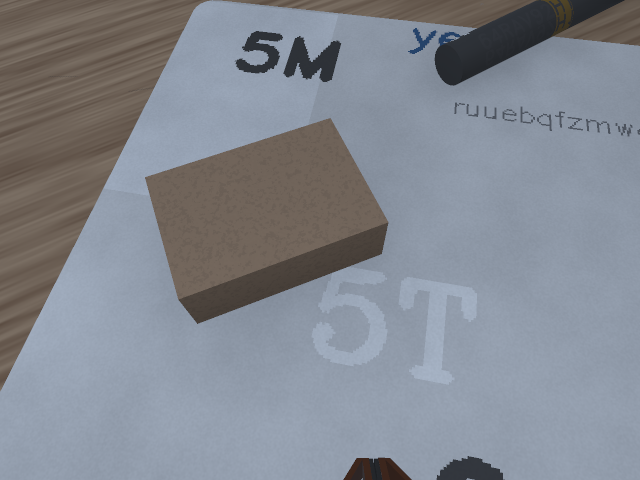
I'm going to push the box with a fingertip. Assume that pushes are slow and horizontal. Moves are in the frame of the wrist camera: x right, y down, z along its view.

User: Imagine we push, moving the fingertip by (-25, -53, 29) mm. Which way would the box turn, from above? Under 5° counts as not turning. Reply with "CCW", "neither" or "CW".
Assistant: neither
